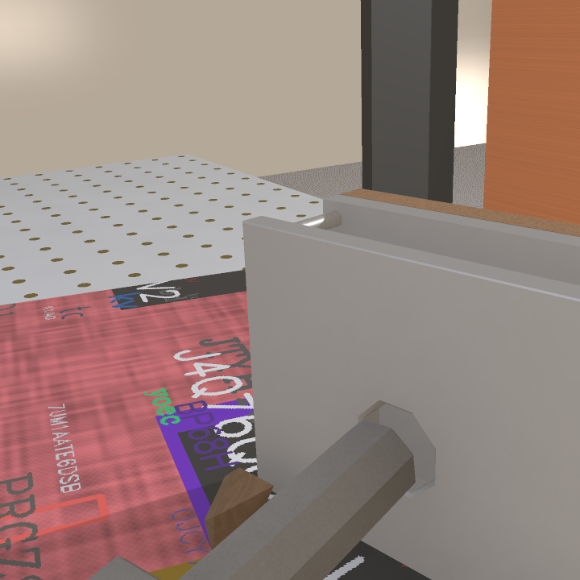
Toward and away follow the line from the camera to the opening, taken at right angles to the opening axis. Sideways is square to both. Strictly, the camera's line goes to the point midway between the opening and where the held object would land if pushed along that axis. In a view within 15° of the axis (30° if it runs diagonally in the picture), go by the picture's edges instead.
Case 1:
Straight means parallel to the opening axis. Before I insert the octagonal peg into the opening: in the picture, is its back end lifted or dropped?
Dropped
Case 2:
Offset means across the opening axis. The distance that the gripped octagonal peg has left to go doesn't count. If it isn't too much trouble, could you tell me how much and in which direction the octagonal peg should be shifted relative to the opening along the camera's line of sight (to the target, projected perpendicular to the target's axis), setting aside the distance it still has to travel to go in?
1 mm toward the camera
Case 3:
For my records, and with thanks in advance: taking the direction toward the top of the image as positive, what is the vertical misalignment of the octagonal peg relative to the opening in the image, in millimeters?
+1 mm
